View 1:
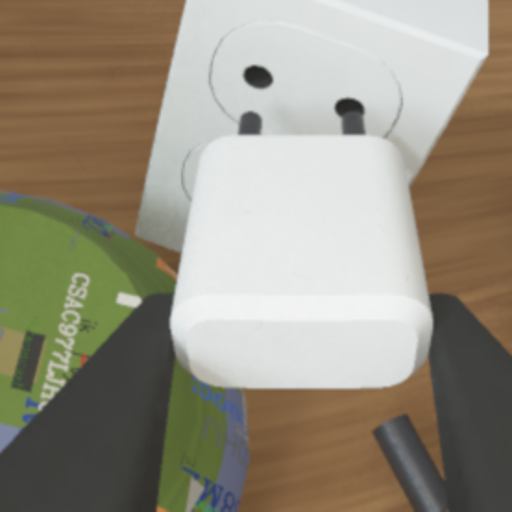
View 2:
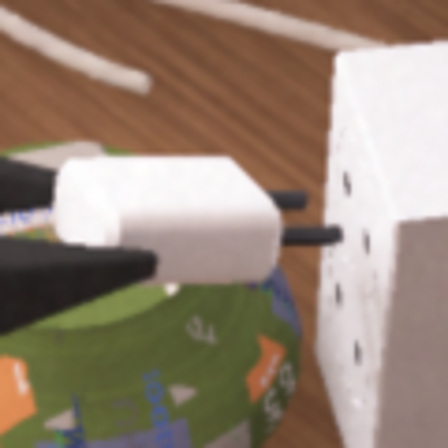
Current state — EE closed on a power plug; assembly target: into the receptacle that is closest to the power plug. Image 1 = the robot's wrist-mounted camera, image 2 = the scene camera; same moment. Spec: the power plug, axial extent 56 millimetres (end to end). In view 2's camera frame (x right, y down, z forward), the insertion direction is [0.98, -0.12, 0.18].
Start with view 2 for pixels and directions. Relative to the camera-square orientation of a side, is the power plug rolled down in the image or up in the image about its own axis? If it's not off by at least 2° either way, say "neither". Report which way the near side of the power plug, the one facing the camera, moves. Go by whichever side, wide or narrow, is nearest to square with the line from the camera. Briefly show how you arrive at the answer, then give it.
Across its tip, its midline runs from (321, 226) to (324, 208)
Square to the camera, that would run from (323, 226) to (322, 207)
So it's rolled about 24° down in the image
Answer: Down

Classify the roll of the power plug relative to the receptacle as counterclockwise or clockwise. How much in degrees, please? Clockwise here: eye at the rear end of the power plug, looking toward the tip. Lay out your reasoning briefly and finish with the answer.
Across its tip, its midline runs from (321, 226) to (324, 208)
Matched to the receptacle, that would run from (320, 224) to (325, 209)
So it's rolled about 17° counterclockwise
Answer: 17° counterclockwise

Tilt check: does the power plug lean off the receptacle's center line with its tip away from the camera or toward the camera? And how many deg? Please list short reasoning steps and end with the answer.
If it were straight, the power plug would be seen about 79° from end-on
It's seen about 65° from end-on
Its rear end leans 79 - 65 = 14° toward the camera, so its tip points away from the camera
Answer: 14° away

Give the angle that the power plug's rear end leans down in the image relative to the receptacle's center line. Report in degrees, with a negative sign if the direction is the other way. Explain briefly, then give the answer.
Tip at (323, 217)
50 mm back along its center line: (107, 222)
If it were straight, that would be at (95, 242)
The difference has a component of 18.2 px up in the image
At about 4.74 px/mm, that's 18.2 / 4.74 = 3.8 mm
Its rear end leans asin(3.8 / 50) = 4° that way, so its tip points down in the image
Answer: -4

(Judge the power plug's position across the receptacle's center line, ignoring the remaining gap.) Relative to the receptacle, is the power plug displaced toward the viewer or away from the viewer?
Toward the viewer

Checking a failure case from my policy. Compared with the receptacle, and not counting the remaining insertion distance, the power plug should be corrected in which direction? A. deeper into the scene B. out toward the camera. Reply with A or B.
A

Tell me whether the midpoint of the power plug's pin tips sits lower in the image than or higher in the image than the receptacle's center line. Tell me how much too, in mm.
0.2 mm lower

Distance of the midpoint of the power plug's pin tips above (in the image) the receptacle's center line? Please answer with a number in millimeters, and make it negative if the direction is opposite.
-0.2

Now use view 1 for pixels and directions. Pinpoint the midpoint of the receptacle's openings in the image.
(303, 93)

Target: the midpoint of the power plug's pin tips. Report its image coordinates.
(301, 119)

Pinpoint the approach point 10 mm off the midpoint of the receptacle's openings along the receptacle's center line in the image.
(293, 128)

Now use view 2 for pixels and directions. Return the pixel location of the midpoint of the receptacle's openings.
(356, 212)

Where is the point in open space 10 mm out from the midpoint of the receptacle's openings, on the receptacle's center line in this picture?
(312, 217)

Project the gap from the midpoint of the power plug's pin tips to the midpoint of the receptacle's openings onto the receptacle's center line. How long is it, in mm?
7.8 mm

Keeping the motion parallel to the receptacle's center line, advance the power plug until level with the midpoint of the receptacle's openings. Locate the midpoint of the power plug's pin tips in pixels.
(358, 213)

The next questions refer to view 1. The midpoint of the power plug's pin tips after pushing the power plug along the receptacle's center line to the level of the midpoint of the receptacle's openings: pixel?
(309, 92)

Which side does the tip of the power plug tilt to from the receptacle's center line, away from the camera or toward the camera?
Away

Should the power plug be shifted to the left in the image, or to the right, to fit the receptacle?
It should be shifted to the left.

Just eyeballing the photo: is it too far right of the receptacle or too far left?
It's too far right.
